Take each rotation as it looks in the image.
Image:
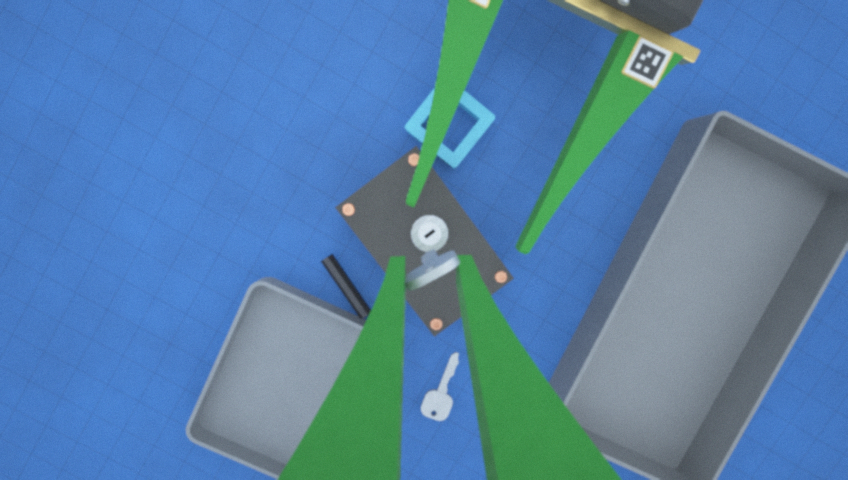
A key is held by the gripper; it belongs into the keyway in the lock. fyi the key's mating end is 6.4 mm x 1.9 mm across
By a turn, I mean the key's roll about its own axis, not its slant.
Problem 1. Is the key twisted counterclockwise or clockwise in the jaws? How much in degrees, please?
Counterclockwise, 27.8 deg
